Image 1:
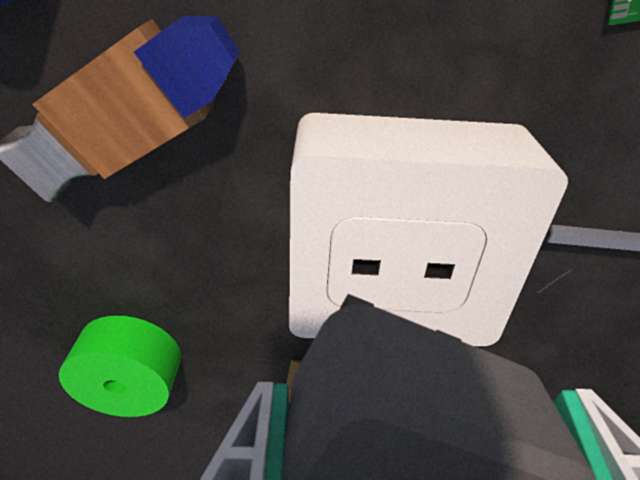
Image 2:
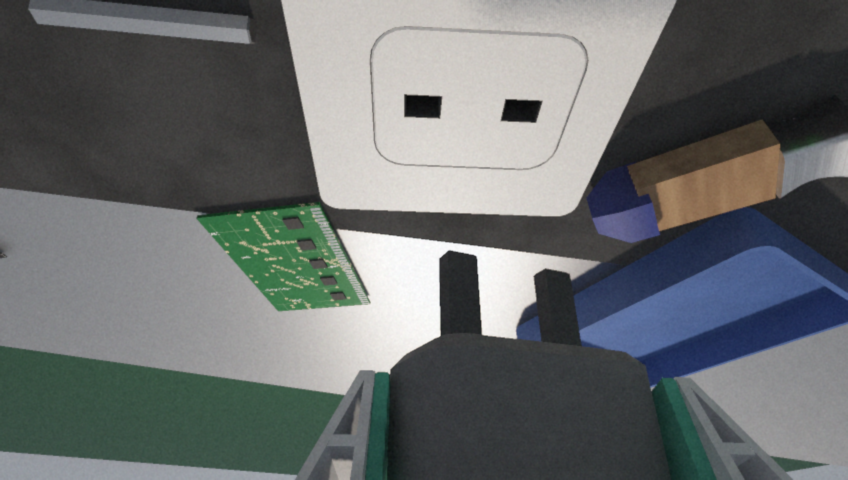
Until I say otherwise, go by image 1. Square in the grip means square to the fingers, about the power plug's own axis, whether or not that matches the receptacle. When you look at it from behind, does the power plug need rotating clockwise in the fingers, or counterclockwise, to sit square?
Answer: counterclockwise
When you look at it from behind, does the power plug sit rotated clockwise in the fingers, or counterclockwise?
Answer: clockwise
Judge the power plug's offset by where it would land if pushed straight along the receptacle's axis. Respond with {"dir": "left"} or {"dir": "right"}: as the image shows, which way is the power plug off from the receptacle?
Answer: {"dir": "left"}
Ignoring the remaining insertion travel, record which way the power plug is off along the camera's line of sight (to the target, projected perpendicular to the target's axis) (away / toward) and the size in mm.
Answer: Toward, 14 mm
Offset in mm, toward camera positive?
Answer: 14 mm
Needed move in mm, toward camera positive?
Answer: -14 mm
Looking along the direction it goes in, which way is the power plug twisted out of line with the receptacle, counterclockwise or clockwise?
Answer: It's twisted 21° clockwise out of line.
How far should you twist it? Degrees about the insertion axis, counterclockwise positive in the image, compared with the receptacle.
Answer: +21
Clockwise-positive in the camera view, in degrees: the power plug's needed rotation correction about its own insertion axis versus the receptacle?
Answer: -21°
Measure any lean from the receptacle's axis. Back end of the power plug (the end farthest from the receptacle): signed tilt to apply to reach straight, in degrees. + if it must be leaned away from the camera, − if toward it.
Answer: 10°
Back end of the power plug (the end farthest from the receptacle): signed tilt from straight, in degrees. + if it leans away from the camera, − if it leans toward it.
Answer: -10°
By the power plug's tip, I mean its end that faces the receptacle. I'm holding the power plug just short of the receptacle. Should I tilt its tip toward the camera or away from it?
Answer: Toward the camera.
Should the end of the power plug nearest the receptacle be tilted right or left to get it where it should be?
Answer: right
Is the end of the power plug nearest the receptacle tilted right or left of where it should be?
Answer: left
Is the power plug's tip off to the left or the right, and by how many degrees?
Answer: The left, 2°
